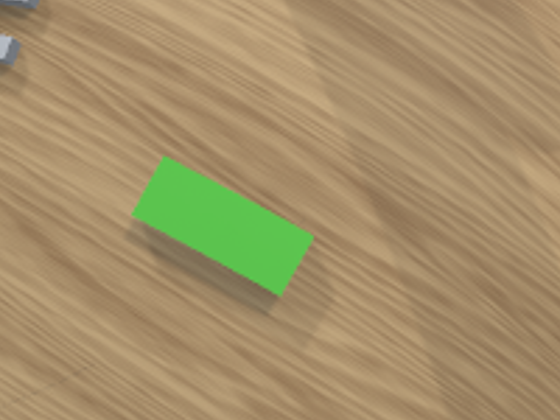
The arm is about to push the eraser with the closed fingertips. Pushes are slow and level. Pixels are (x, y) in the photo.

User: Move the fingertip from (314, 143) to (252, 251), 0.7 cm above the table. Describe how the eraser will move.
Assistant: It slides, and turns clockwise by about 40° (seen from above).
